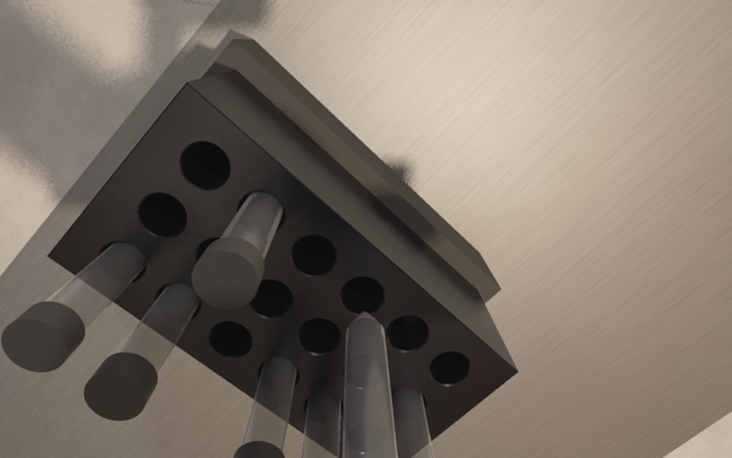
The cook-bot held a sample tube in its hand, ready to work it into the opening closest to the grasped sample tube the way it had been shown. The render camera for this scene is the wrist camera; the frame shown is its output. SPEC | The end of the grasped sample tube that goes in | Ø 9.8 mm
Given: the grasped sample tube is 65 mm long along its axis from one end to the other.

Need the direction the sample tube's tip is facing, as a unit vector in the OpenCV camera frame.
[-0.03, -0.35, 0.94]
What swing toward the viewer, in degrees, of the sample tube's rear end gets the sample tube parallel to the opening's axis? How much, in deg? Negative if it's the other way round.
0.0
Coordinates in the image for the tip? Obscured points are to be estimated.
(364, 315)
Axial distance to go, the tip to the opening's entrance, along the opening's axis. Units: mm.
1.0 mm
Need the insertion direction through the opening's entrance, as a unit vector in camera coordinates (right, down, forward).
[-0.03, -0.35, 0.94]
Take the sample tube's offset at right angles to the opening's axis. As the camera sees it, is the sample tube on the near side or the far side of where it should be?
the far side
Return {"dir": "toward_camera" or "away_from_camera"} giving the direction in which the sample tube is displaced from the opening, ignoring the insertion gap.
{"dir": "away_from_camera"}
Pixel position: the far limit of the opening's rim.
(363, 315)
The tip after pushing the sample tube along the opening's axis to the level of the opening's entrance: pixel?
(364, 313)
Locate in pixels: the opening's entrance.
(362, 296)
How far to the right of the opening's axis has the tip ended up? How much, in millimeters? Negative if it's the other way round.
0.4
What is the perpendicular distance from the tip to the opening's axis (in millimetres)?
5.4 mm
